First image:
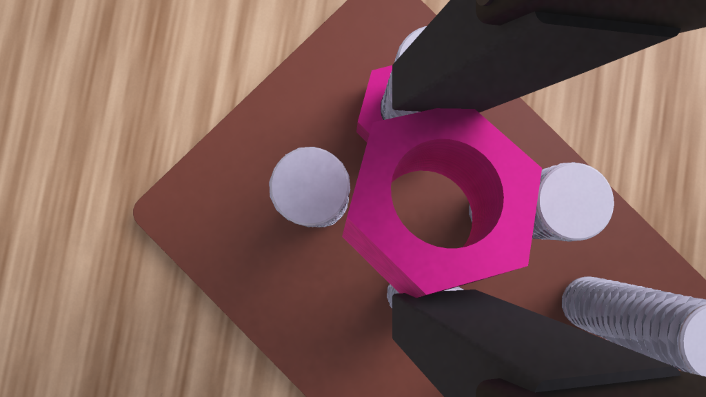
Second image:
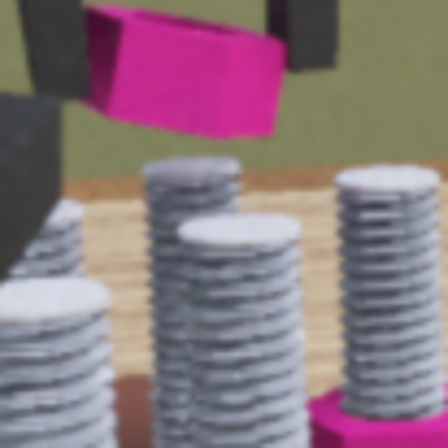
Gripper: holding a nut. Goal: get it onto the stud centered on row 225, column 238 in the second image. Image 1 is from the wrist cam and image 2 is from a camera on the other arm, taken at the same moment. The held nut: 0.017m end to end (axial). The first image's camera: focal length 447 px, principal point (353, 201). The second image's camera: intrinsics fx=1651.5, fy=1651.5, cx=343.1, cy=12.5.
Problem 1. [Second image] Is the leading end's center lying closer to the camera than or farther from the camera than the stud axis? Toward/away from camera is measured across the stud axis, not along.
Farther
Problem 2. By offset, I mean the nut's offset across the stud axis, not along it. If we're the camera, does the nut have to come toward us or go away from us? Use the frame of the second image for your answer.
toward us
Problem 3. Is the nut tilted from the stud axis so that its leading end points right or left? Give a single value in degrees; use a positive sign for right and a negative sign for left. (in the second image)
-13.1
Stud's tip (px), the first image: (576, 201)
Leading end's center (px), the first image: (425, 215)
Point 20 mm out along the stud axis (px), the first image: (628, 195)
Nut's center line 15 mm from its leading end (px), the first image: (444, 195)
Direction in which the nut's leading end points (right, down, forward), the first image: [-0.07, 0.28, 0.96]
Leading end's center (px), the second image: (170, 117)
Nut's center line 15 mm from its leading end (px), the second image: (186, 35)
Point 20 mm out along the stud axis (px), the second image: (233, 98)
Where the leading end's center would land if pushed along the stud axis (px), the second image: (173, 188)
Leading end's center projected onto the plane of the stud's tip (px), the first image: (416, 216)
